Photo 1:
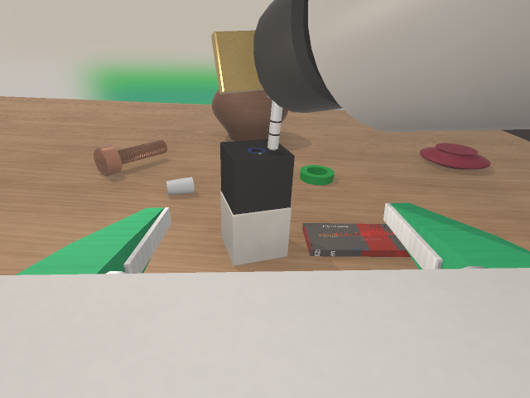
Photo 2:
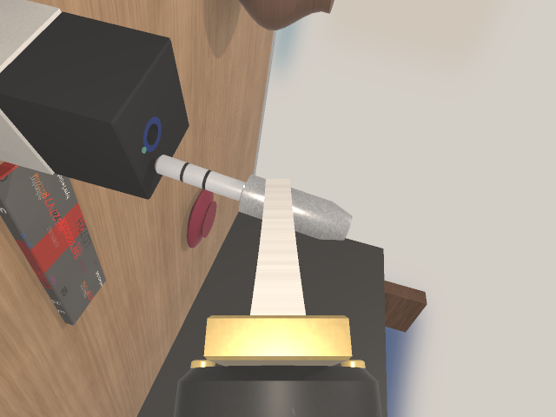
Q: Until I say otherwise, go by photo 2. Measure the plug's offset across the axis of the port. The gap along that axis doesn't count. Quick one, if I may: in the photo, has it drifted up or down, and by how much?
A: Down, 8.2 mm
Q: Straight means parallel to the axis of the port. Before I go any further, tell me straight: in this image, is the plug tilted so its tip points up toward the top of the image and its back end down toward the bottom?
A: Yes
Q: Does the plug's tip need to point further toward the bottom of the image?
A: Yes
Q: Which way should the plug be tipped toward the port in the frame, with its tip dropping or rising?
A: dropping
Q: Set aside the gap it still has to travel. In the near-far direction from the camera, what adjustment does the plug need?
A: Move it nearer the camera.
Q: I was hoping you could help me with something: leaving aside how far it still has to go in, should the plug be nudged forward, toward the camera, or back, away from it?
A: forward
